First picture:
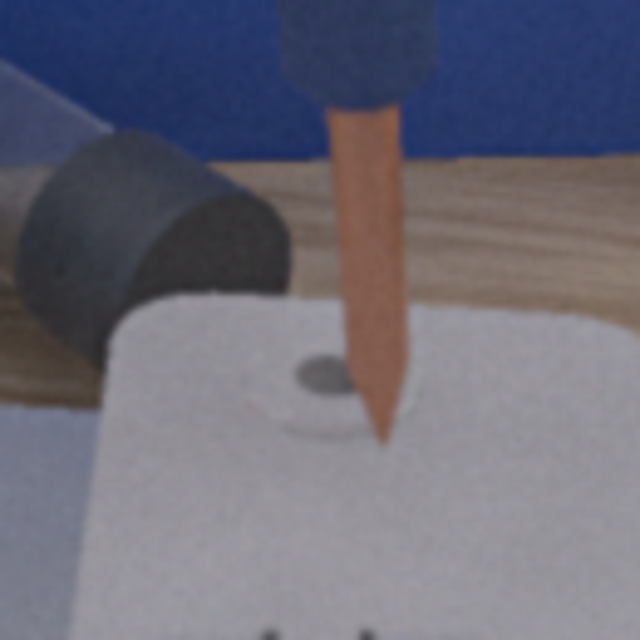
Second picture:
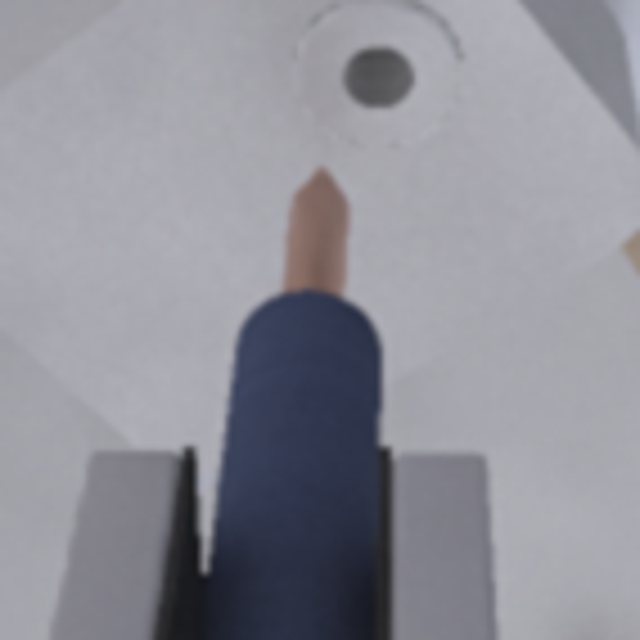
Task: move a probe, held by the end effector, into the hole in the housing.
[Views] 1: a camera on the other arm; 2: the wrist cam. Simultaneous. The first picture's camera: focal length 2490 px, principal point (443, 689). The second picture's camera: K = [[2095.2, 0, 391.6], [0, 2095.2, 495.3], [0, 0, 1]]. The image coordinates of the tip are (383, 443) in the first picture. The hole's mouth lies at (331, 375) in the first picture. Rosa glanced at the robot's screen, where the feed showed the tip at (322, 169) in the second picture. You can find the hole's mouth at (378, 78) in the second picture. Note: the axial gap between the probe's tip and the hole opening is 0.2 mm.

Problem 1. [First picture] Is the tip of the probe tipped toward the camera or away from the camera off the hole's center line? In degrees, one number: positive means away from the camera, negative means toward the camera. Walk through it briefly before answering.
If it were straight, the probe would be seen about 55° from end-on
It's seen about 59° from end-on
Its rear end leans 59 - 55 = 4° away from the camera, so its tip points toward the camera
=> -4

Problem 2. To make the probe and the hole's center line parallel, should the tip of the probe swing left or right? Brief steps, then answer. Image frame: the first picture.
Tip at (383, 443)
20 mm back along its center line: (366, 165)
If it were straight, that would be at (405, 176)
The difference has a component of 40.0 px left
At about 16.28 px/mm, that's 40.0 / 16.28 = 2.5 mm
Its rear end leans asin(2.5 / 20) = 7° that way, so its tip points right
=> Left

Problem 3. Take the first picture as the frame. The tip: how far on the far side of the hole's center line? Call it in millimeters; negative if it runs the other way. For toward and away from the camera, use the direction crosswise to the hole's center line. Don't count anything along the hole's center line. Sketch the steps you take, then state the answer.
The first picture: tip at (383, 443), hole at (331, 375)
The second picture: tip at (322, 169), hole at (378, 78)
Let g be the gap along the axis, d the offset away from the first picture's camera, and s the offset to the right in the first picture
s ≈ 3.9 mm
In the first picture it looks -4.2 mm out along the axis: 0.83 g + 0.56 d - 0.01 s = -4.2
In the second picture it looks 6.6 mm out along the axis: 0.52 g - 0.49 d + 0.7 s = 6.6
Solving: g = 0.2 mm, d = -7.7 mm
=> -7.7

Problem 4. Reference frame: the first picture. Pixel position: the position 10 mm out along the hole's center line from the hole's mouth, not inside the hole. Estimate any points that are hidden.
(339, 249)

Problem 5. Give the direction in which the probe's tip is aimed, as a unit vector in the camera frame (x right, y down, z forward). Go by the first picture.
[0.04, 0.80, 0.60]

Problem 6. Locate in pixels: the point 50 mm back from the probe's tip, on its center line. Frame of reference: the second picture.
(292, 574)

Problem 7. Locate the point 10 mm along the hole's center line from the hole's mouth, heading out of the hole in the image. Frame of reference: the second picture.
(379, 156)

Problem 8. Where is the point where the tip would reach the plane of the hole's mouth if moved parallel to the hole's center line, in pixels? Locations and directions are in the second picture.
(322, 167)

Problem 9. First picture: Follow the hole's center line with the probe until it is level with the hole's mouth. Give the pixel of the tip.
(383, 446)

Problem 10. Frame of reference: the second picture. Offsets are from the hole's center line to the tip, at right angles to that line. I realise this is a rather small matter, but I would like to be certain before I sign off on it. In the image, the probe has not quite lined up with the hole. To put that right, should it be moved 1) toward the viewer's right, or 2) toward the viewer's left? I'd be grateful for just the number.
1

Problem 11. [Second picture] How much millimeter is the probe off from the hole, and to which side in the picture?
4.1 mm to the left
